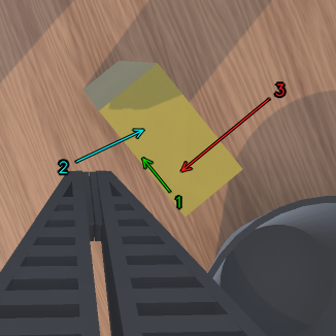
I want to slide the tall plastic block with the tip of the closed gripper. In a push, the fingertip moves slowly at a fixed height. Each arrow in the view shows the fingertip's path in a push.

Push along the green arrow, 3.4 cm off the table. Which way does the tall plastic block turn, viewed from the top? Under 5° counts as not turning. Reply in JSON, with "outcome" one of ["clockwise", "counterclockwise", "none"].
{"outcome": "clockwise"}
